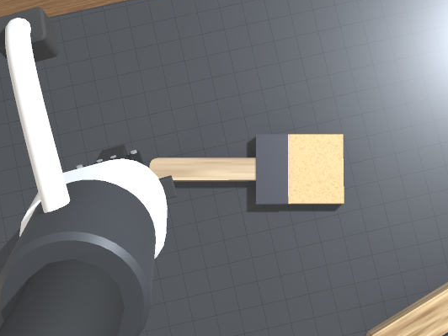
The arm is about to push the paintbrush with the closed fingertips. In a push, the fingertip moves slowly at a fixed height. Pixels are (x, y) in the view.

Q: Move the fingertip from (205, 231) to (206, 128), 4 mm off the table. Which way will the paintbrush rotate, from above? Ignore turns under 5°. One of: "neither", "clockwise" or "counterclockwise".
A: clockwise
